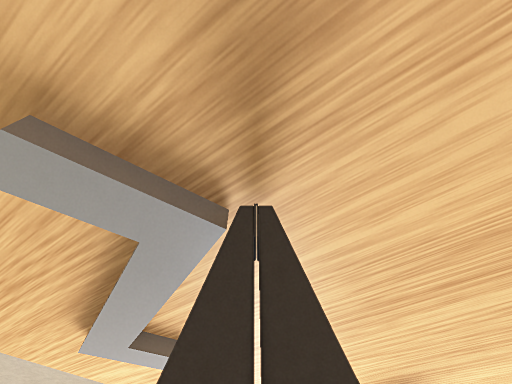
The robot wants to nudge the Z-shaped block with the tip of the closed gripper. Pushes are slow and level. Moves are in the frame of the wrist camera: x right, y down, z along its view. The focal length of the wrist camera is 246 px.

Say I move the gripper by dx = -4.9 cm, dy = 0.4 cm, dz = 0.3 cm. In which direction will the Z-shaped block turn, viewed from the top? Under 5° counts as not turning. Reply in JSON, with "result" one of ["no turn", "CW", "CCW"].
{"result": "CCW"}

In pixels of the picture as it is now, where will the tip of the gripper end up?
[143, 223]

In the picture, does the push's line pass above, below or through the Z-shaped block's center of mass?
Above it

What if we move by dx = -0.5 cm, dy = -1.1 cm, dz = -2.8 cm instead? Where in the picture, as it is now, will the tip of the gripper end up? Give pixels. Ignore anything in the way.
[240, 188]
